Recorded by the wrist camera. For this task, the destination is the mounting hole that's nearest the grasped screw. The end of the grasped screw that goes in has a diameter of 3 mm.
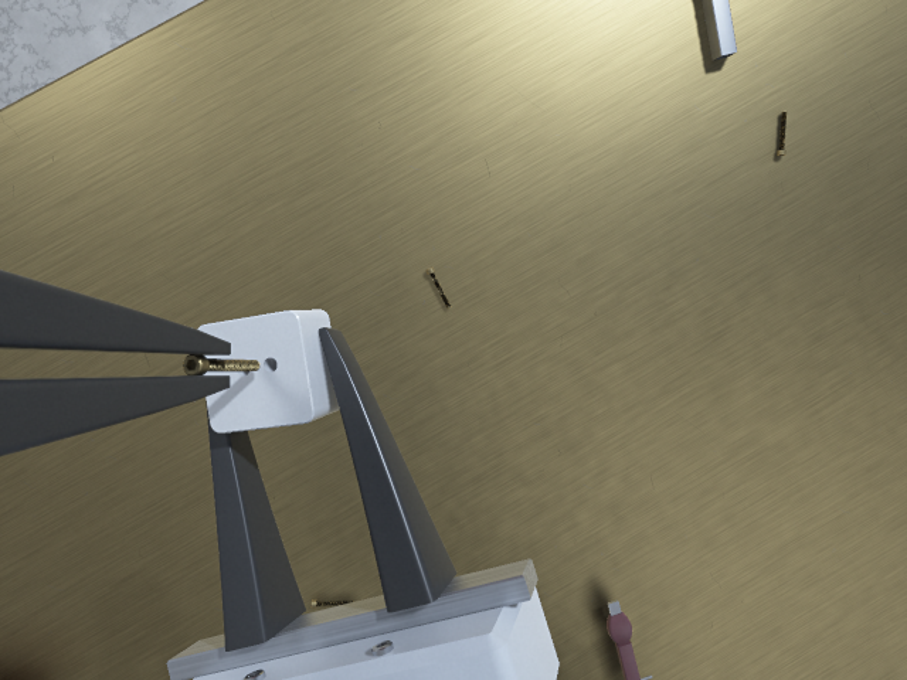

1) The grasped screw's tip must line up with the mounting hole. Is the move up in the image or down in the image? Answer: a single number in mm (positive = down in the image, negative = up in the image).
0.6
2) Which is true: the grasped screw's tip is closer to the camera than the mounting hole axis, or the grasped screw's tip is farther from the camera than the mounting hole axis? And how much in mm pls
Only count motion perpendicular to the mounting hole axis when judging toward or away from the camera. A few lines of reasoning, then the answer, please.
Leading end at (255, 365), mounting hole at (270, 364)
Gap along the axis ≈ 2.7 mm
Pushed straight in, it lands at (261, 364)
Its miss has a component of 9.1 px farther from the camera
Scale that way ≈ 3.55 px/mm
Offset = 9.1 / 3.55 = 2.6 mm
Answer: farther, 2.6 mm
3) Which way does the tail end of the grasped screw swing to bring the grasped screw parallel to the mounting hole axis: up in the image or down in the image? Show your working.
Leading end at (255, 365)
20 mm back along its center line: (205, 365)
If it were straight, that would be at (205, 374)
The difference has a component of 9.5 px up in the image
At about 4.58 px/mm, that's 9.5 / 4.58 = 2.1 mm
Its tail end leans asin(2.1 / 20) = 6° that way, so its leading end points down in the image
Answer: down
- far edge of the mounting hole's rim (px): (263, 366)
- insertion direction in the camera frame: [0.24, -0.06, 0.97]
